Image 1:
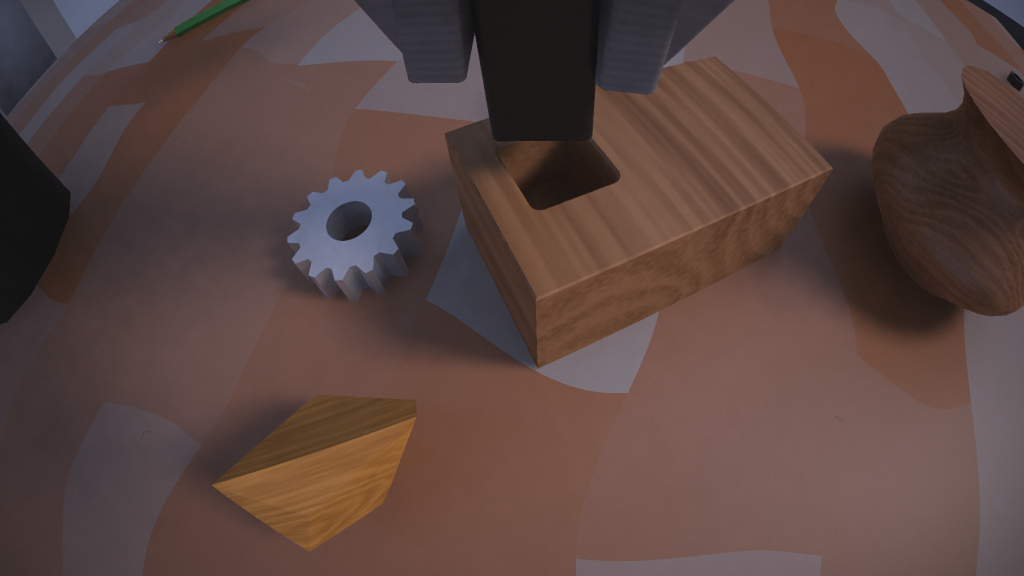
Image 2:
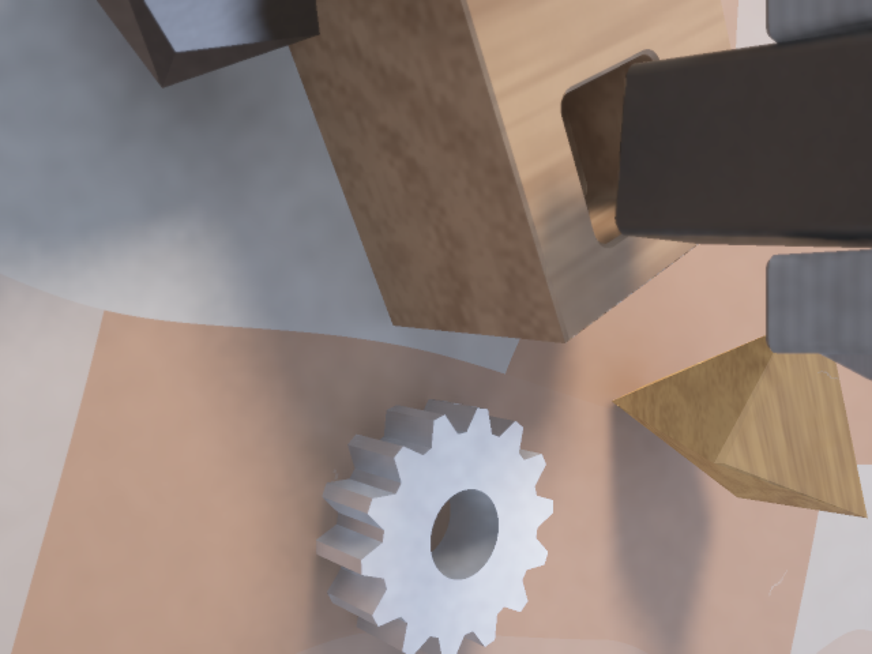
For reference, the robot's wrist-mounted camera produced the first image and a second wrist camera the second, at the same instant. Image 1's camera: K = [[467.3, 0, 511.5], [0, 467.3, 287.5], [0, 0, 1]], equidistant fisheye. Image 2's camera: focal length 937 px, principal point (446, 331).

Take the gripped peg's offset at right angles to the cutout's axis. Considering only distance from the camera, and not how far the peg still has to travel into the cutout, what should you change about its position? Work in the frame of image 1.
Move it closer to the camera
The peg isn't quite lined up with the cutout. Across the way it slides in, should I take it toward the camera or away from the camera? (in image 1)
toward
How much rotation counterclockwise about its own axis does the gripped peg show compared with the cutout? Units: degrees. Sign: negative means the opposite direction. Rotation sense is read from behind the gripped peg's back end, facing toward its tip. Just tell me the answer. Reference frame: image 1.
-28
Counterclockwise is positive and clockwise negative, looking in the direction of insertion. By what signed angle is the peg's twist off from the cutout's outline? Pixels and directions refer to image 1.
-28°
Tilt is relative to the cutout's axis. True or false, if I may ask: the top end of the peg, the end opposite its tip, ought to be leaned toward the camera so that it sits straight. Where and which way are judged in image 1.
False
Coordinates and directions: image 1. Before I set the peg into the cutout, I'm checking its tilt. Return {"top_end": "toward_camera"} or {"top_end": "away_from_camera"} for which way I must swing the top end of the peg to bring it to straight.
{"top_end": "away_from_camera"}
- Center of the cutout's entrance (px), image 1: (556, 161)
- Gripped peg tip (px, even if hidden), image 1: (542, 110)
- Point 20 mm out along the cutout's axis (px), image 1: (557, 74)
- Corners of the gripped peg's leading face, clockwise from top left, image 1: (503, 85), (584, 84), (588, 141), (496, 141)
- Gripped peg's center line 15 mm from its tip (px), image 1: (539, 42)
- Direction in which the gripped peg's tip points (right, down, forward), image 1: [0.08, 0.45, 0.89]
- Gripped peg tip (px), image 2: (664, 159)
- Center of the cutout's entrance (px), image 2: (628, 147)
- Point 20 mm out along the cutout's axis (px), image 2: (788, 130)
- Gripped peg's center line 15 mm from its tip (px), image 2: (799, 151)
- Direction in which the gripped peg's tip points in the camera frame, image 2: [-0.67, -0.09, 0.73]
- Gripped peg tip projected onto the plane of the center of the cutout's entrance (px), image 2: (601, 164)
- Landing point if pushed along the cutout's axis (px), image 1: (543, 144)
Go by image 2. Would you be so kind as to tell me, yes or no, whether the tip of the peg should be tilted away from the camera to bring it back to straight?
Yes
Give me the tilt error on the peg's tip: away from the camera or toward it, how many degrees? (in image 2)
Toward the camera, 2°
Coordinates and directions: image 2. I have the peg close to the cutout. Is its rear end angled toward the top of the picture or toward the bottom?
Bottom
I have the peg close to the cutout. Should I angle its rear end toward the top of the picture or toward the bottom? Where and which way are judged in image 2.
Top
